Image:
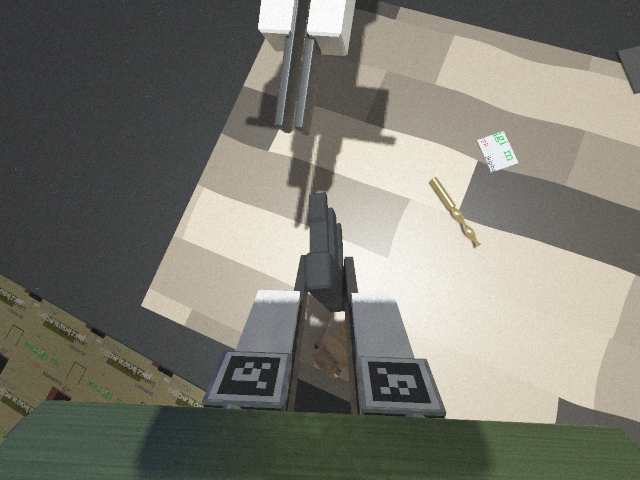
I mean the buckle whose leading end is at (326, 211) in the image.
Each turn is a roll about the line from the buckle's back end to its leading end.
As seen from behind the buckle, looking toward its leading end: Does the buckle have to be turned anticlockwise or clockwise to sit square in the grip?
clockwise
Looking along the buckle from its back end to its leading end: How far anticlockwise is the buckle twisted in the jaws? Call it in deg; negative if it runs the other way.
15
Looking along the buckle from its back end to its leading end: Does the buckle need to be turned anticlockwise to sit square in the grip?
no
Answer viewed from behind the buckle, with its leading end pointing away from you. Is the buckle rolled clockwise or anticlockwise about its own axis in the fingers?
anticlockwise
